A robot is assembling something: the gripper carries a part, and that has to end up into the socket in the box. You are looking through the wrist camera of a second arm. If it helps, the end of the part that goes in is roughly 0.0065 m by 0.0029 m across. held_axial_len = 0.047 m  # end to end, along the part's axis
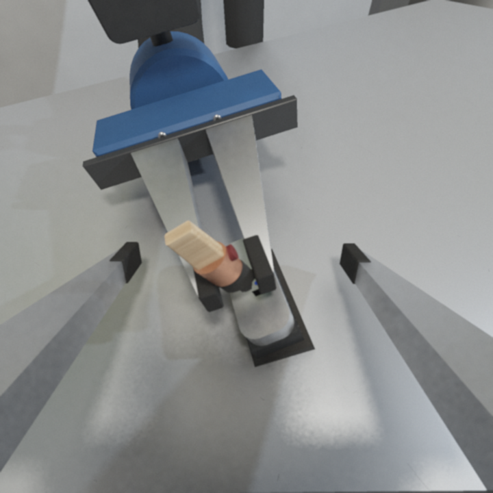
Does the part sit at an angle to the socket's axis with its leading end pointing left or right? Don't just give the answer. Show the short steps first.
Leading end at (248, 288)
30 mm back along its center line: (210, 258)
If it were straight, that would be at (222, 251)
The difference has a component of 12.2 px left
At about 2.85 px/mm, that's 12.2 / 2.85 = 4.3 mm
Its rear end leans asin(4.3 / 30) = 8° that way, so its leading end points right
Final answer: right
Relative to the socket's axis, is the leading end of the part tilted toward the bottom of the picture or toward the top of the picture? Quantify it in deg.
3° up
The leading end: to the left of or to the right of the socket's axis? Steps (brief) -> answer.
Leading end at (248, 288), socket at (259, 291)
Gap along the axis ≈ 6.5 mm
Pushed straight in, it lands at (253, 295)
Its miss has a component of 6.5 px left
Scale that way ≈ 2.24 px/mm
Offset = 6.5 / 2.24 = 2.9 mm
Final answer: left
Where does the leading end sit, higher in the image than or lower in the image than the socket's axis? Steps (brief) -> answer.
Leading end at (248, 288), socket at (259, 291)
Gap along the axis ≈ 6.5 mm
Pushed straight in, it lands at (253, 295)
Its miss has a component of 2.6 px toward the bottom of the picture
Scale that way ≈ 2.13 px/mm
Offset = 2.6 / 2.13 = 1.2 mm
Final answer: lower
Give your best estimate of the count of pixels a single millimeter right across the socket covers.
2.2
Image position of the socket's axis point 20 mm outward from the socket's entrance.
(245, 270)
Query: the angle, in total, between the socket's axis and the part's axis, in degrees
9
